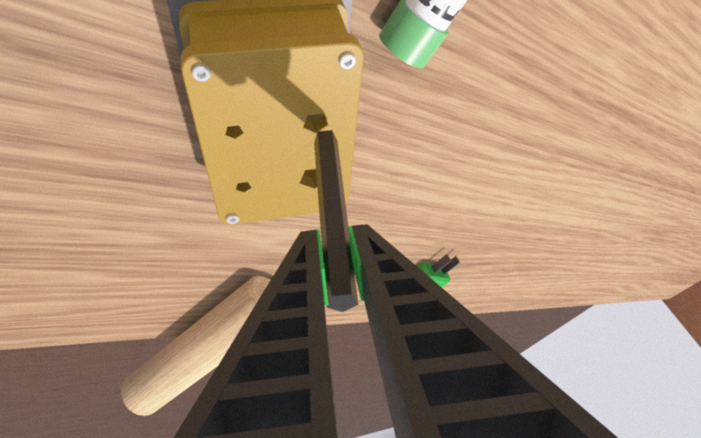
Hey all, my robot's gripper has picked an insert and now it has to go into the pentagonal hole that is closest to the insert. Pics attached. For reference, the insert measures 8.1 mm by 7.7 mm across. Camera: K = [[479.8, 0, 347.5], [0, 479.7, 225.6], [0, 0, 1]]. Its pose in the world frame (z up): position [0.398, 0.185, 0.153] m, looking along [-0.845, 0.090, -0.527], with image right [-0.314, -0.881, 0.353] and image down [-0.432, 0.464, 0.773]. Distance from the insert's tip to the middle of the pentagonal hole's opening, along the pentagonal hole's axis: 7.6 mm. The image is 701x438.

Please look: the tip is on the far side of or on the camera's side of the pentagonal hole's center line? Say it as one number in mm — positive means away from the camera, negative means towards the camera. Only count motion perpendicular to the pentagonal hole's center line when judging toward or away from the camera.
0.9

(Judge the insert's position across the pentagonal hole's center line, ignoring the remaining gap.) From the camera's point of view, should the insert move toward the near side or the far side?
Toward the near side.

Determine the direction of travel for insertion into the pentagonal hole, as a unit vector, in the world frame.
[-0.05, -0.12, -0.99]

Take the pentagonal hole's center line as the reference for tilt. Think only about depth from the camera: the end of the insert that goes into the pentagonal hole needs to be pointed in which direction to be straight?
Toward the camera

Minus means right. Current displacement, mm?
-1.8 mm

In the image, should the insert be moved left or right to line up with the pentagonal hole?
Left
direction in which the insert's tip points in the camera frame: [-0.09, -0.74, 0.67]

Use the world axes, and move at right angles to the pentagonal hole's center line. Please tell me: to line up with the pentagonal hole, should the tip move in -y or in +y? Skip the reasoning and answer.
+y
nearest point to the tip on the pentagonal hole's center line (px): [319, 138]
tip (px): [325, 138]
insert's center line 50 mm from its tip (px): [337, 252]

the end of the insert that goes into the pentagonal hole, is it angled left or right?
right

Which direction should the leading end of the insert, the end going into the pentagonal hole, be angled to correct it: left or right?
left
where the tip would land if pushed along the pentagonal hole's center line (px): [321, 123]

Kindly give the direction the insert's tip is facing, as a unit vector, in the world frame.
[-0.22, -0.20, -0.96]
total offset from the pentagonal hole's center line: 2.0 mm
